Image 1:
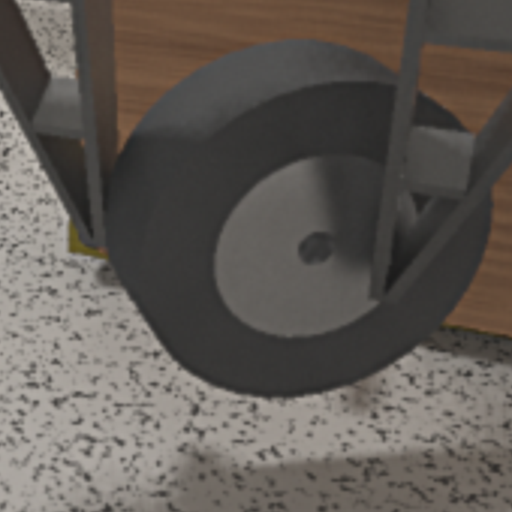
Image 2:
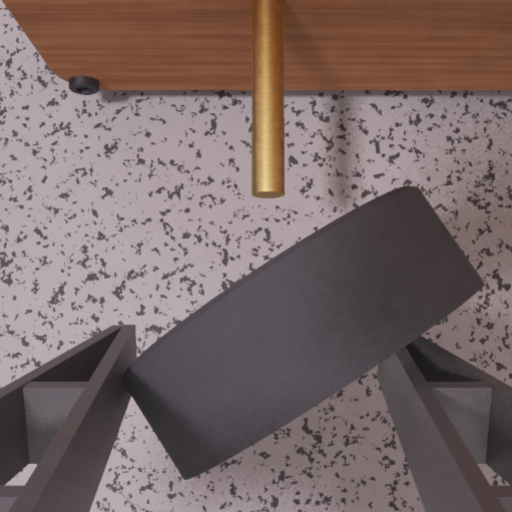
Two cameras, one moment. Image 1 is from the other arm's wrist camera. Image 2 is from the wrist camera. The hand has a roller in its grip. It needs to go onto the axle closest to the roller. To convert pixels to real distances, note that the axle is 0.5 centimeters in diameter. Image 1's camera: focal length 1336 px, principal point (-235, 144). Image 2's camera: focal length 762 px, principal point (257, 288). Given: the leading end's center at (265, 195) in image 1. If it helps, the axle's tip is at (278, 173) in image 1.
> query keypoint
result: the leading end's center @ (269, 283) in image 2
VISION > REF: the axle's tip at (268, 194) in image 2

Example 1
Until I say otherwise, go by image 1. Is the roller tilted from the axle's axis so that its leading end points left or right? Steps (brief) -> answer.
Leading end at (265, 195)
10 mm back along its center line: (295, 226)
If it were straight, that would be at (253, 225)
The difference has a component of 39.2 px right
At about 7.39 px/mm, that's 39.2 / 7.39 = 5.3 mm
Its rear end leans asin(5.3 / 10) = 32° that way, so its leading end points left
Final answer: left

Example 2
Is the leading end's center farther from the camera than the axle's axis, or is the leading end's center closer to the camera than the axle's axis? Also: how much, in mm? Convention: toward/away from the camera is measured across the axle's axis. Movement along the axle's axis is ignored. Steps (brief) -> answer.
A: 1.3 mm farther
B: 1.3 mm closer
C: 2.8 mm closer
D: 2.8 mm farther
Image 1: leading end at (265, 195), axle at (278, 173)
Image 2: leading end at (269, 283), axle at (268, 194)
Let g be the gap along the axis, d the offset away from image 1's camera, and s the offset to the right in image 1
s ≈ -0.5 mm
In image 1 it looks 3.7 mm out along the axis: 0.45 g + 0.89 d = 3.7
In image 2 it looks 12.9 mm out along the axis: 0.98 g + 0.21 d + 0.05 s = 12.9
Solving: g = 13.8 mm, d = -2.8 mm
Final answer: C

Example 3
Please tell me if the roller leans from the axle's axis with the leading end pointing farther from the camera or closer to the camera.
farther
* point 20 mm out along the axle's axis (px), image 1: (255, 230)
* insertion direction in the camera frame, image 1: [0.47, -0.40, 0.79]
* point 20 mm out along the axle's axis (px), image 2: (268, 326)
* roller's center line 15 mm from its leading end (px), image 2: (326, 370)
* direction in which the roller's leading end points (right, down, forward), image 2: [-0.55, -0.83, 0.10]
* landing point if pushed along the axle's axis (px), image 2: (269, 190)
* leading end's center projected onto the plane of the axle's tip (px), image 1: (280, 157)
